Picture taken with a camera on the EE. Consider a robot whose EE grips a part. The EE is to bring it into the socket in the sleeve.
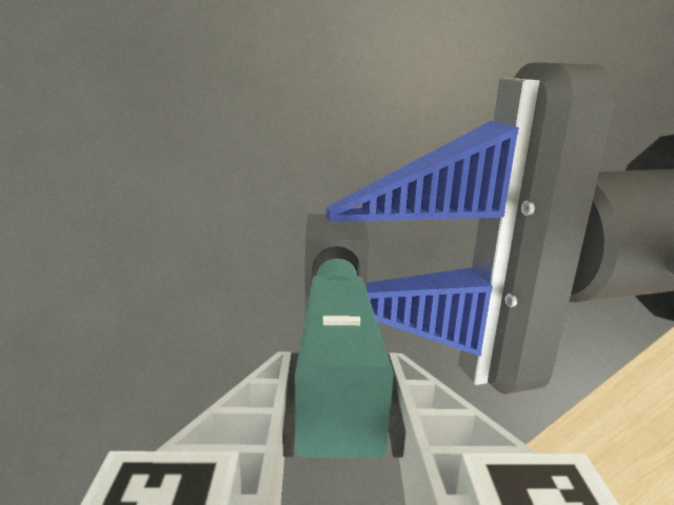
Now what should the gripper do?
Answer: It's lined up and straight, so push it straight in.
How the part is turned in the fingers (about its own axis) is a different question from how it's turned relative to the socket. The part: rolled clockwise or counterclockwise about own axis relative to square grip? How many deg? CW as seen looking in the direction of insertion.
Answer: 0°
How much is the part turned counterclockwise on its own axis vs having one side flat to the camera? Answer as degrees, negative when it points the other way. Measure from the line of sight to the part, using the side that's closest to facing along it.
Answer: -4
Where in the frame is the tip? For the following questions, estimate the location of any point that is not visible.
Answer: [336, 287]
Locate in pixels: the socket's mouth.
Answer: [335, 280]
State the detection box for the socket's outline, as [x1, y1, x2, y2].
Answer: [311, 246, 360, 311]
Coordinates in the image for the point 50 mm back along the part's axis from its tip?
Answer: [342, 402]
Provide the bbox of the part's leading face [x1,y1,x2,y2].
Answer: [317, 259, 355, 314]
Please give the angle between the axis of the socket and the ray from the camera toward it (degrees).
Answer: 25°
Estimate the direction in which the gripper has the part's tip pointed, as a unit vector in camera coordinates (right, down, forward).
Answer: [-0.02, -0.37, 0.93]
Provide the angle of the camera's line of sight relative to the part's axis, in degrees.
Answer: 26°
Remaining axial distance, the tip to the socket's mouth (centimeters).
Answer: 0.51 cm
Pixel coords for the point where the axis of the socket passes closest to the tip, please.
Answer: [336, 287]
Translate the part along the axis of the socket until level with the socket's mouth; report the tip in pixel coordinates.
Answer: [335, 280]
